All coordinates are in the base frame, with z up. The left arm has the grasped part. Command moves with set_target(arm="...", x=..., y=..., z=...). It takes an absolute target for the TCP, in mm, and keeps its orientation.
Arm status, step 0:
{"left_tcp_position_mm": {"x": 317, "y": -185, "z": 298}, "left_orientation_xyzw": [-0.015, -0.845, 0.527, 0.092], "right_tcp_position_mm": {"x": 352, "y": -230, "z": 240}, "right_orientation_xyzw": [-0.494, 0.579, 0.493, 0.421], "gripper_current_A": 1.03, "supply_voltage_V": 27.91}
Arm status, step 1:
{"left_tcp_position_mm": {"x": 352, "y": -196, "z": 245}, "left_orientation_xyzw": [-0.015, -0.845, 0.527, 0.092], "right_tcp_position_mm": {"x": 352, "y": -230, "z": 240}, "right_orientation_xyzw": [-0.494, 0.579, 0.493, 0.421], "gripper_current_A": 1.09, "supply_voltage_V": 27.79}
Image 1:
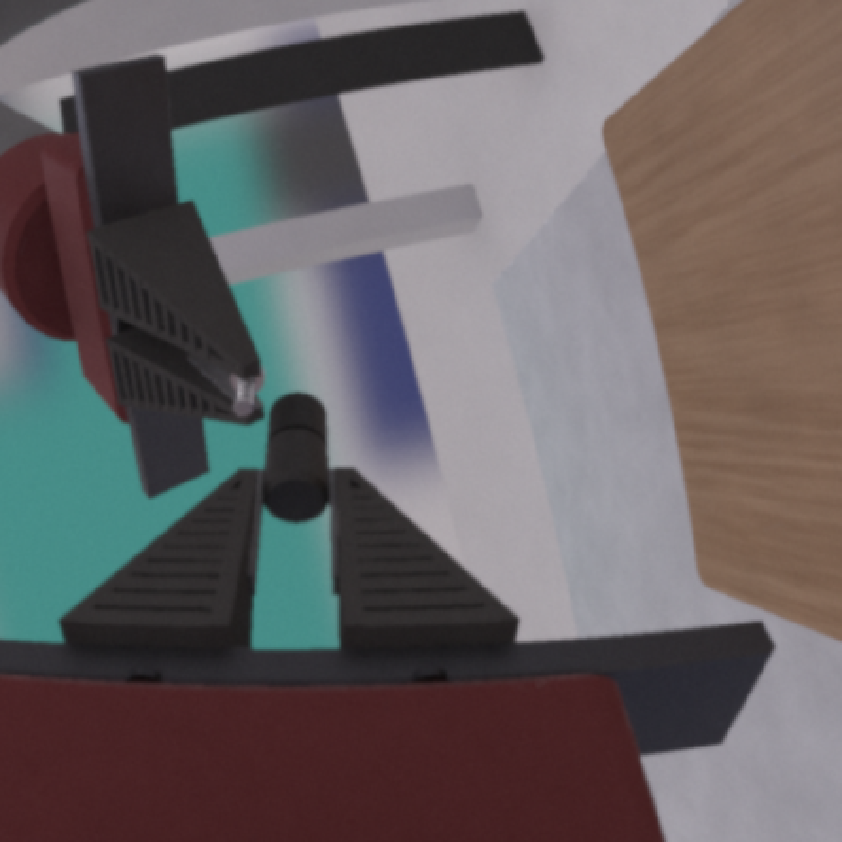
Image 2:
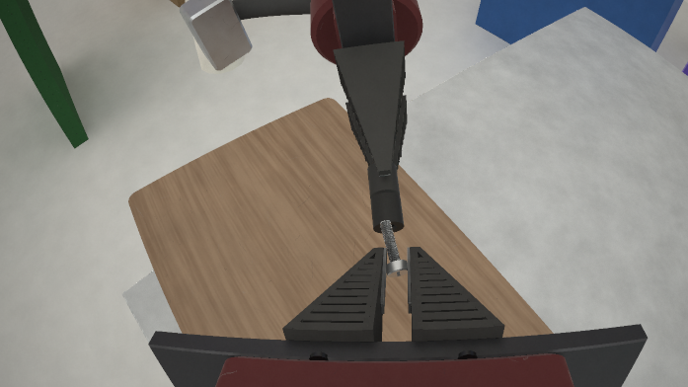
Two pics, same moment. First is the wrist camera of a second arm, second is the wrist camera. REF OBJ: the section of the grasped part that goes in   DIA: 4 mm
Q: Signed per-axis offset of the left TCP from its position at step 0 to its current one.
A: {"x": 35, "y": -11, "z": -53}

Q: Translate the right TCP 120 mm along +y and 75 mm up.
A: set_target(arm="right", x=352, y=-110, z=315)
